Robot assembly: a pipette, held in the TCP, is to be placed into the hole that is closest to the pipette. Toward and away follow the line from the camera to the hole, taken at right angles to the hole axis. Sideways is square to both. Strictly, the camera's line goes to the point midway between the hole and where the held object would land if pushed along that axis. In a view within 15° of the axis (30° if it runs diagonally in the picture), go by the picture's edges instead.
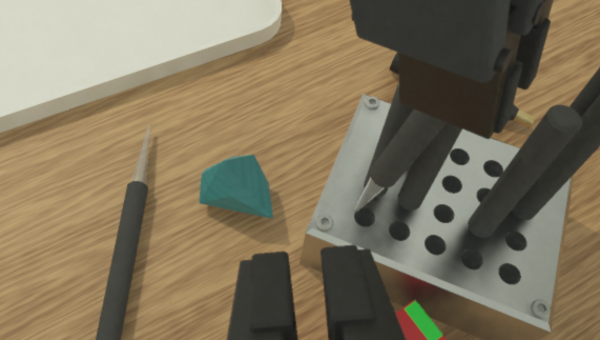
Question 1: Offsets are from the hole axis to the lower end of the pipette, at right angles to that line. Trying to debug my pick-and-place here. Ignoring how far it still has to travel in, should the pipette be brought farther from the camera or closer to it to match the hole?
Closer
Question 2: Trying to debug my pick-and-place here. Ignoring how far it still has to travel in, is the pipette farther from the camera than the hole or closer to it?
Farther
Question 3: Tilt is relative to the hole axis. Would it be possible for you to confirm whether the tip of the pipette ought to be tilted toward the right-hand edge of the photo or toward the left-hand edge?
It ought to be tilted toward the right-hand edge.
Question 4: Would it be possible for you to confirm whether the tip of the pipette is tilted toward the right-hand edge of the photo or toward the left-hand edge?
It is tilted toward the left-hand edge.
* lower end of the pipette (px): (356, 210)
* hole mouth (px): (364, 217)
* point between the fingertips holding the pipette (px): (466, 85)
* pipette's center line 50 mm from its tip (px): (402, 151)
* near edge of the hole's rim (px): (361, 226)
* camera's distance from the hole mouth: 23.8 cm
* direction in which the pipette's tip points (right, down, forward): [-0.16, 0.51, 0.85]
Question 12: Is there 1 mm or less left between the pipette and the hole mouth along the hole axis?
yes
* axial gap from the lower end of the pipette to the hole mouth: 0.3 mm
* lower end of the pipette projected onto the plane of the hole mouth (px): (356, 210)
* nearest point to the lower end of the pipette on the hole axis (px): (364, 216)
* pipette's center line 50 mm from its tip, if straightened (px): (379, 142)
